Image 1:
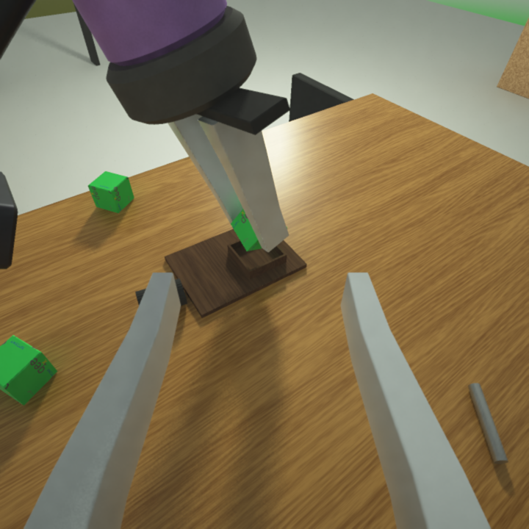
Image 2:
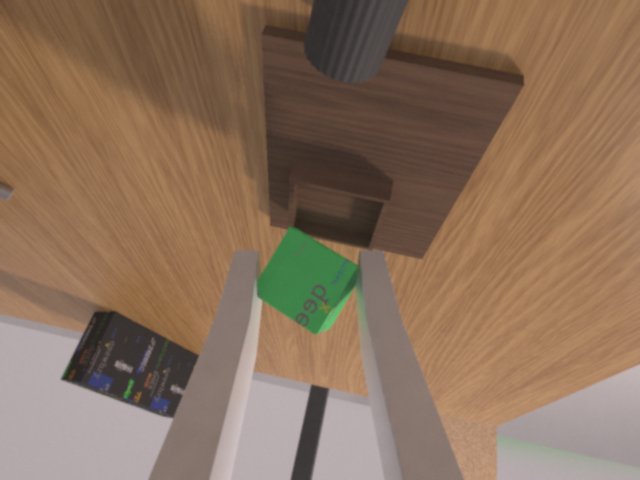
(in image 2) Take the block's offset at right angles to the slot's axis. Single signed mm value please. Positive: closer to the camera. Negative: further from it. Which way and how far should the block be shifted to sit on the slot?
-5.6

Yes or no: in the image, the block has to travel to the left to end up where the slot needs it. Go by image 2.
Yes

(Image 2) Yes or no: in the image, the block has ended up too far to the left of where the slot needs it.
No

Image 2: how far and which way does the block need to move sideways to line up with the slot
1.1 mm left

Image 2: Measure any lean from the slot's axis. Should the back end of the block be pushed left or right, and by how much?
Right, 18°

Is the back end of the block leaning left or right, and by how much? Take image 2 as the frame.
Left, 18°

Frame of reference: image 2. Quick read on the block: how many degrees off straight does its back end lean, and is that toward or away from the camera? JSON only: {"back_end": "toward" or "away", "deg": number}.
{"back_end": "away", "deg": 29}
